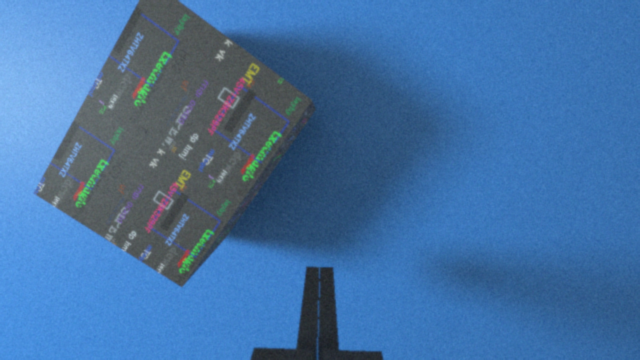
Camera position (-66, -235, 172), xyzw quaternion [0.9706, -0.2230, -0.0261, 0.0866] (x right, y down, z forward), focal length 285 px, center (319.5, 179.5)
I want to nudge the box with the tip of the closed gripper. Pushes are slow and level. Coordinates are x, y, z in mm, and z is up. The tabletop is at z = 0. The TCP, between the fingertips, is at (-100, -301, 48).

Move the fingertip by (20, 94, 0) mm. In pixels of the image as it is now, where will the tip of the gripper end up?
(263, 81)

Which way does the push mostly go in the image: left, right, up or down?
up

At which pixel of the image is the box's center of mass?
(198, 144)

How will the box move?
It slides, and turns counterclockwise by about 25° (seen from above).

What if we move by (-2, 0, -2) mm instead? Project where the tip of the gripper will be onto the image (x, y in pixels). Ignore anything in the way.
(315, 285)
